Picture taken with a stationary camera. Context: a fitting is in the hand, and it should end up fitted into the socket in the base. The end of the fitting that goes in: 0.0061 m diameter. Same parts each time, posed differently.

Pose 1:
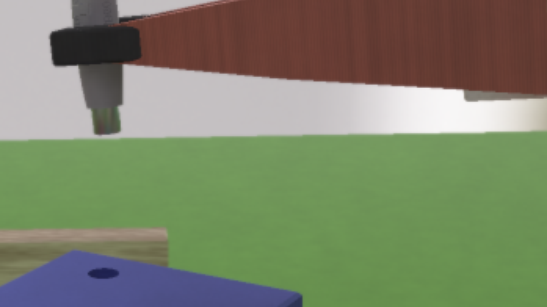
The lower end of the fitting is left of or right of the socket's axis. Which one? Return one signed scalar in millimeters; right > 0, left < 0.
1.5

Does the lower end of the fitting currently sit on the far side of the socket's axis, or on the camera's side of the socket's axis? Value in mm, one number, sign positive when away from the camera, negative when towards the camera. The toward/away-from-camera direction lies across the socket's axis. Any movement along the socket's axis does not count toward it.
8.6

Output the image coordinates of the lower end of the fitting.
[107, 132]

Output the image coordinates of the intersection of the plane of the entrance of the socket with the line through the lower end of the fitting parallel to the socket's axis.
[110, 260]

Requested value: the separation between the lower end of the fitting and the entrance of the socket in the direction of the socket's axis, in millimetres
29.4

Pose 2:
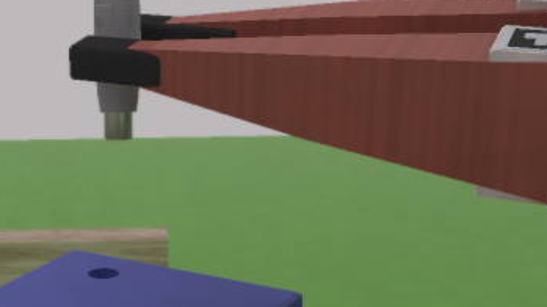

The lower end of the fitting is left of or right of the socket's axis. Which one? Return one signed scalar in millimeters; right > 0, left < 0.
3.8

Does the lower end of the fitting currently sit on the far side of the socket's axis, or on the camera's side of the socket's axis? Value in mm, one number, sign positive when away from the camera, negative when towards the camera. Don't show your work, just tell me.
4.7

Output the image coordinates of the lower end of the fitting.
[118, 138]

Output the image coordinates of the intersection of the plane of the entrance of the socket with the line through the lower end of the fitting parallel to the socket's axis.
[120, 265]

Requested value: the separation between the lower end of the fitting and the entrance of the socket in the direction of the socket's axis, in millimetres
28.9

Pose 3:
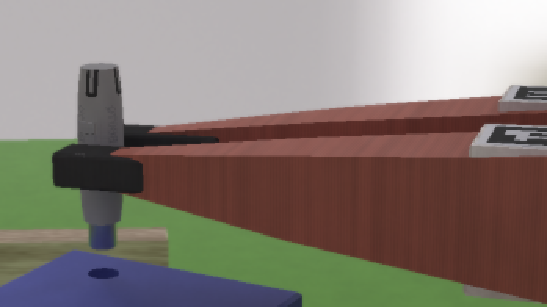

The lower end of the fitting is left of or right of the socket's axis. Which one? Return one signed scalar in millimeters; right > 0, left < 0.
-0.1

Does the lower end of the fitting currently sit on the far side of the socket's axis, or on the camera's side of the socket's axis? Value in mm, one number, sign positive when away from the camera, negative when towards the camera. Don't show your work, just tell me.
0.0

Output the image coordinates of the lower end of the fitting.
[102, 245]

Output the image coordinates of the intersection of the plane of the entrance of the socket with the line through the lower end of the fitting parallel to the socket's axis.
[103, 273]

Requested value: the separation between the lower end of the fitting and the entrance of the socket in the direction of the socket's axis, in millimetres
6.4

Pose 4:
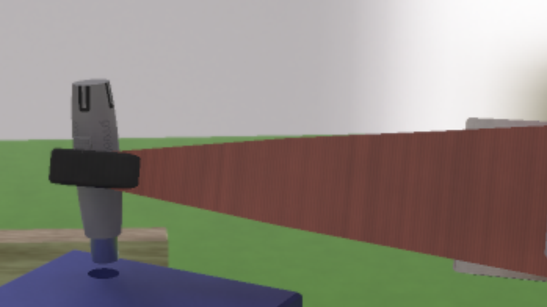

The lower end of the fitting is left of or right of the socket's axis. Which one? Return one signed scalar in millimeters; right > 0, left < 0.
0.5

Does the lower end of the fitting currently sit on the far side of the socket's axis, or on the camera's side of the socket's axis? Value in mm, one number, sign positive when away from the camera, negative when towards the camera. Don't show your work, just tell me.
1.8

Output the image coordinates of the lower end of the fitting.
[105, 259]

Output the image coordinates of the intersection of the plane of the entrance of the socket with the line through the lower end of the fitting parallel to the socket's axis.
[105, 270]

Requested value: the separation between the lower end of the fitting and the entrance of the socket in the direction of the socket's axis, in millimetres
2.5

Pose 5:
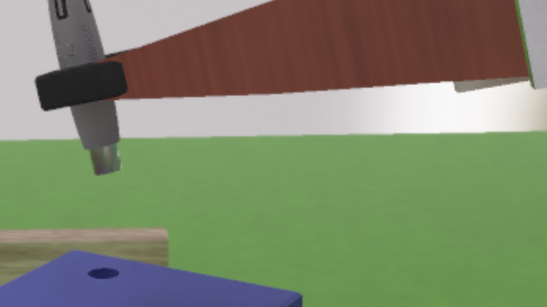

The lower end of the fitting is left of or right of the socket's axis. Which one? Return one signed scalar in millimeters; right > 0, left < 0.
1.5

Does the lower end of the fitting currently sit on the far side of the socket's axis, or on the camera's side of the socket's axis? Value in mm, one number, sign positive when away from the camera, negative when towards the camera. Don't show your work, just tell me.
1.3

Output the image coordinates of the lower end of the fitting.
[108, 171]

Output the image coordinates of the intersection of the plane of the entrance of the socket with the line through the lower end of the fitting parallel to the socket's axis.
[110, 271]

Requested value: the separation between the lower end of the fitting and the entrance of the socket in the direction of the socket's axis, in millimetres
22.6

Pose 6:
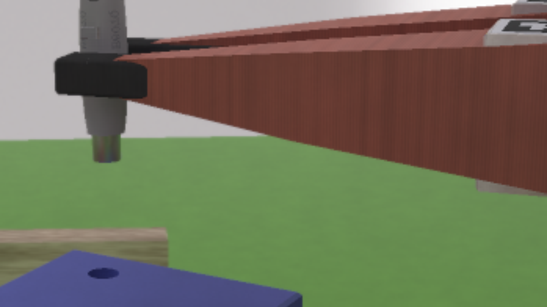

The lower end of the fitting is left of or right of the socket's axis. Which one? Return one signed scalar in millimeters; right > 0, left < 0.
1.2

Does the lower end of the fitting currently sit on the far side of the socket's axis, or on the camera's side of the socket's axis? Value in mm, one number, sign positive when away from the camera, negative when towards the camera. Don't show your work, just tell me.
-1.4

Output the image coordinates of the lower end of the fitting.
[106, 160]

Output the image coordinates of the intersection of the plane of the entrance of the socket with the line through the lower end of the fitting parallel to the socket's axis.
[109, 275]

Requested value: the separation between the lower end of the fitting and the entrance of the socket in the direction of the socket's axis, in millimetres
25.9

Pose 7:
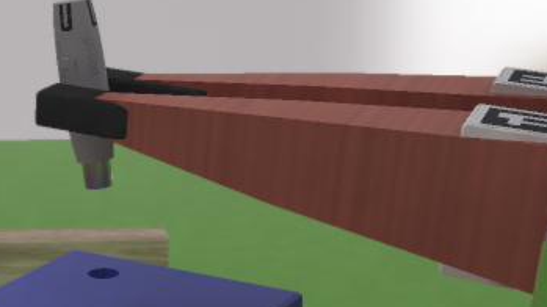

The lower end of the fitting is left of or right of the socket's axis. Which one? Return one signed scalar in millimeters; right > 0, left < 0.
-0.5

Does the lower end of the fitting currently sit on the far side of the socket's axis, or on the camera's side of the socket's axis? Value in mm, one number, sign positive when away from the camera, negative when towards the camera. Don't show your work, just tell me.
-2.6

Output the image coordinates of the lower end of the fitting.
[99, 186]

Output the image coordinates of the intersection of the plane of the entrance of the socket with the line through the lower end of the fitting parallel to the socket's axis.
[101, 277]

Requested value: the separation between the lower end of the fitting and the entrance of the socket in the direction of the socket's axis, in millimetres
20.5

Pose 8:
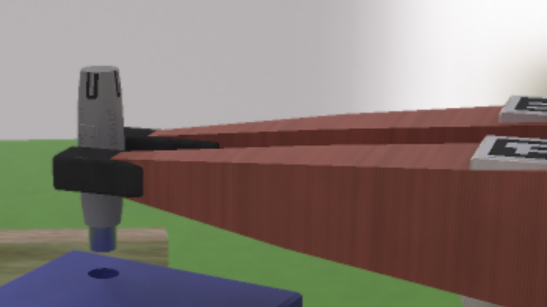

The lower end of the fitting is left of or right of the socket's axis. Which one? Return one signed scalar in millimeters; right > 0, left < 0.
0.0

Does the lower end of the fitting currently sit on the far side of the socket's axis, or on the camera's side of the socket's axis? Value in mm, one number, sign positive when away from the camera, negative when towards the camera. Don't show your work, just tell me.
0.0

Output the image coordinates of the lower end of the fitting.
[103, 248]

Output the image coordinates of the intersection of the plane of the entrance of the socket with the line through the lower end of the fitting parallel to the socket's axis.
[103, 273]

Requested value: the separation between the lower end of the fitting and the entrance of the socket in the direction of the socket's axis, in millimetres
5.8
